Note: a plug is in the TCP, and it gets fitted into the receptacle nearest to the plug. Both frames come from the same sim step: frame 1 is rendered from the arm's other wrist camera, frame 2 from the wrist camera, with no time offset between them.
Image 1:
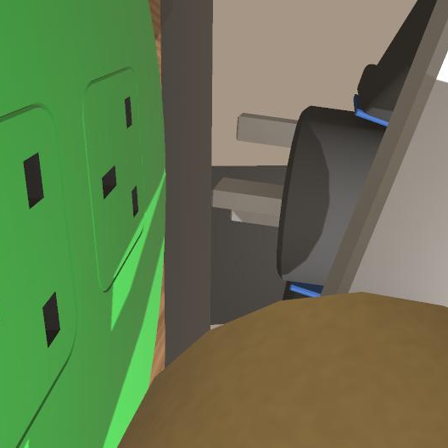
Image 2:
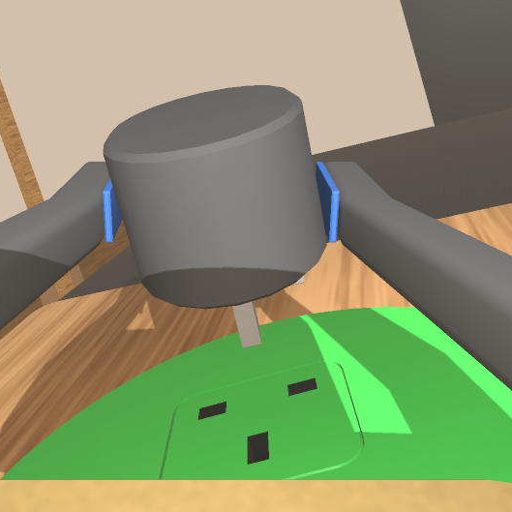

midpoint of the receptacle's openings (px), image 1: [120, 170]
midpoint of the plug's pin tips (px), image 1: [225, 179]
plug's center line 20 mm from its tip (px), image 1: [307, 191]
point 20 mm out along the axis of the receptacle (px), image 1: [214, 169]
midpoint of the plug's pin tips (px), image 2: [248, 314]
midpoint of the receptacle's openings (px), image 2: [257, 424]
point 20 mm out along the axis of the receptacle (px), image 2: [229, 341]
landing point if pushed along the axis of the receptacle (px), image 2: [276, 401]
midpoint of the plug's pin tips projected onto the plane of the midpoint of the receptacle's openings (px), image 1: [129, 181]
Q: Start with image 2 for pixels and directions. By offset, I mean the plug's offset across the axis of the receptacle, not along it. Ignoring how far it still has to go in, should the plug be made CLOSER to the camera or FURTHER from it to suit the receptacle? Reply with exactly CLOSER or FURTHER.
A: CLOSER
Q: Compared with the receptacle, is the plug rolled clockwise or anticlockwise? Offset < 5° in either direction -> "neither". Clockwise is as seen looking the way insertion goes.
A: neither
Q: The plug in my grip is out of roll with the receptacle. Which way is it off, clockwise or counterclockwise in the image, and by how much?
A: Counterclockwise, by 2°.
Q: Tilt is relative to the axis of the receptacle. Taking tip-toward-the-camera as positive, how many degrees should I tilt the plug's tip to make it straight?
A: 11 degrees
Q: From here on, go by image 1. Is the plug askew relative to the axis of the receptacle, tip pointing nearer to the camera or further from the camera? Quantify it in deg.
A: further, 8°
